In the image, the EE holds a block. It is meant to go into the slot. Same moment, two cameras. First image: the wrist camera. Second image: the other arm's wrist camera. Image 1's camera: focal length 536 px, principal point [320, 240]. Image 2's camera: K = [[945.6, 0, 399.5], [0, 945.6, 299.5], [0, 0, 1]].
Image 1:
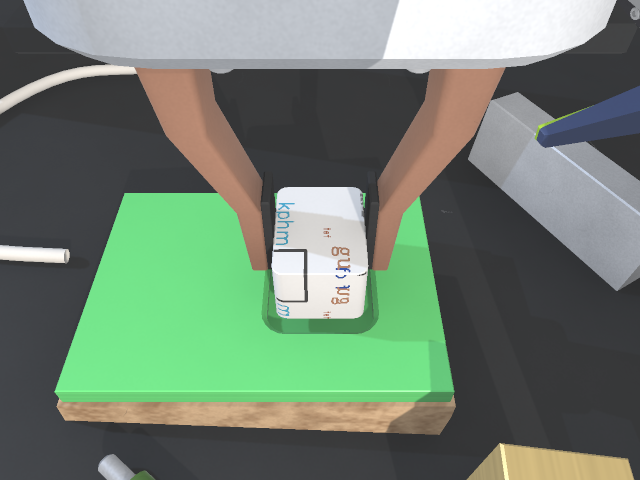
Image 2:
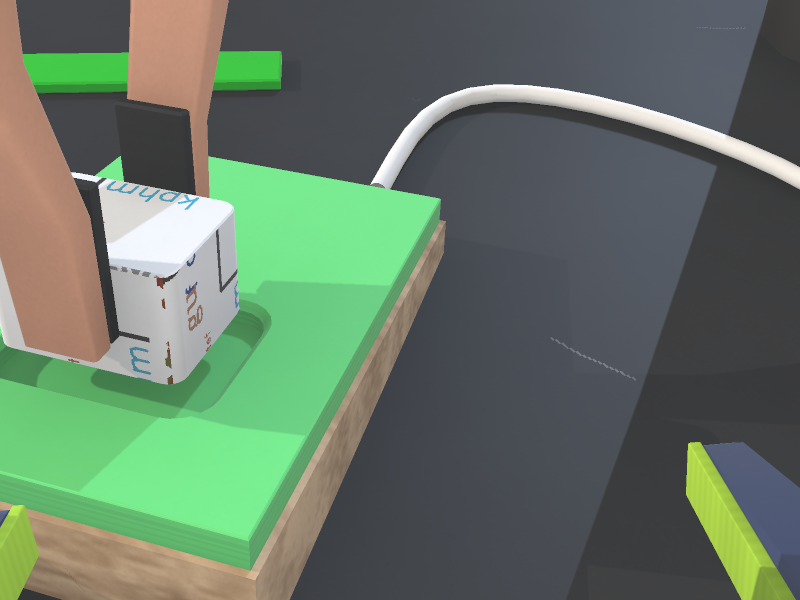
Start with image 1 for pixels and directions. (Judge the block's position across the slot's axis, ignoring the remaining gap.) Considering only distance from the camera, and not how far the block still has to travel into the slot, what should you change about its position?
Move it farther from the camera

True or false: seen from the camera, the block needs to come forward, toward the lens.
False

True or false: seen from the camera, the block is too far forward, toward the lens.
True
